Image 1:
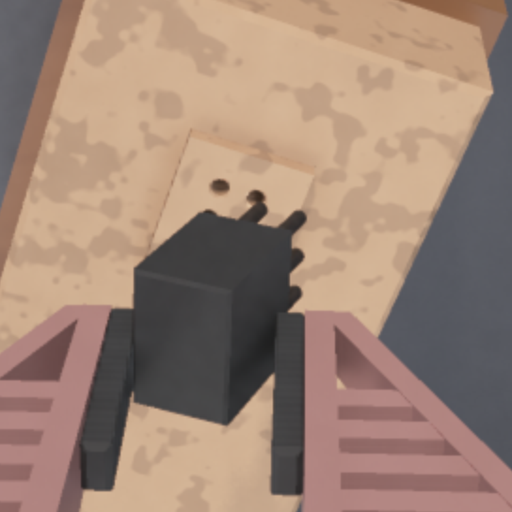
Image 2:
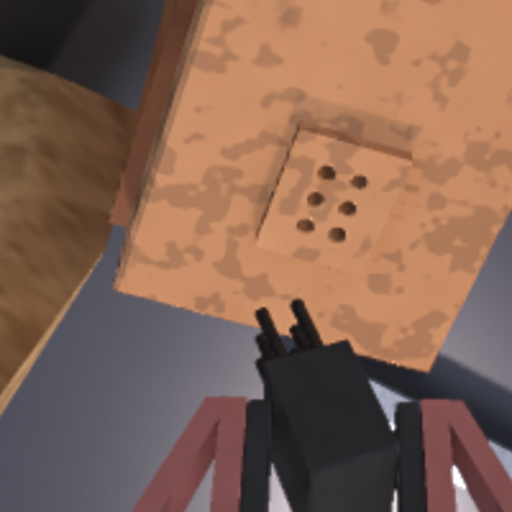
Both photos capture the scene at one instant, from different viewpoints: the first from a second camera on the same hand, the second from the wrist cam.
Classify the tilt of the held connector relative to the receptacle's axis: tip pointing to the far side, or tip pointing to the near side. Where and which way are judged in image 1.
Far side

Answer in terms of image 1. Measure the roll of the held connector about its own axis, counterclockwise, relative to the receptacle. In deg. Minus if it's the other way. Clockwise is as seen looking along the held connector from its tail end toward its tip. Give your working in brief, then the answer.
Across its tip, its midline runs from (253, 245) to (302, 256)
Matched to the receptacle, that would run from (255, 238) to (300, 263)
So it's rolled about 18° counterclockwise
Final answer: 18

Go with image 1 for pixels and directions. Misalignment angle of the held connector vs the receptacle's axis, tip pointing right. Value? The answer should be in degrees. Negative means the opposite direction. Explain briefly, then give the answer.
Tip at (278, 251)
10 mm back along its center line: (230, 298)
If it were straight, that would be at (275, 318)
The difference has a component of 46.1 px left
At about 12.56 px/mm, that's 46.1 / 12.56 = 3.7 mm
Its tail end leans asin(3.7 / 10) = 22° that way, so its tip points right
Final answer: 22

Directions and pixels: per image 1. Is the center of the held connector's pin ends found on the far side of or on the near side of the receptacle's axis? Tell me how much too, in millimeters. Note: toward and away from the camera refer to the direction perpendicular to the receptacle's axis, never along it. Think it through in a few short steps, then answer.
Image 1: tip at (278, 251), receptacle at (226, 224)
Image 2: tip at (278, 332), receptacle at (331, 204)
Let g be the gap along the axis, d the offset away from image 1's camera, and s the offset to the right in image 1
s ≈ 4.7 mm
In image 1 it looks 1.9 mm out along the axis: 0.52 g + 0.85 d - 0.03 s = 1.9
In image 2 it looks 12.3 mm out along the axis: 0.59 g - 0.81 d - 0.04 s = 12.3
Solving: g = 13.3 mm, d = -5.7 mm
Final answer: 5.7 mm to the near side
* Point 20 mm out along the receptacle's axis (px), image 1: (215, 349)
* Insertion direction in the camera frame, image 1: [0.01, -0.55, 0.84]
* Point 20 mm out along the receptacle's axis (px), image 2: (330, 337)
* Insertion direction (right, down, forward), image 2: [0.01, -0.50, 0.86]
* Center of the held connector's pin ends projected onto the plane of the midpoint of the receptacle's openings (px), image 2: (283, 247)
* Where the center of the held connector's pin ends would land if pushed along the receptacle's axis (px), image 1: (280, 173)

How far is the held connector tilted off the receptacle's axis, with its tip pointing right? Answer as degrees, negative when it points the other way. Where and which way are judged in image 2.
-21

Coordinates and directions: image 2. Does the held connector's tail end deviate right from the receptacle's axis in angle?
Yes

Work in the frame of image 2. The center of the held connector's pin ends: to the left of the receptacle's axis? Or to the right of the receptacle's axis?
Left
